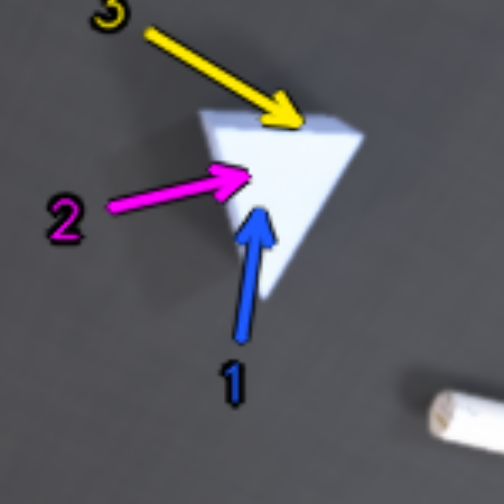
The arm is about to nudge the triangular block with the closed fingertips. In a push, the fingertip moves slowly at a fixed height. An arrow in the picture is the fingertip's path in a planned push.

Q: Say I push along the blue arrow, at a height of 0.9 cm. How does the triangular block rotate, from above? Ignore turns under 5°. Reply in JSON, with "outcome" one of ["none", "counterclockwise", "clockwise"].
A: {"outcome": "none"}
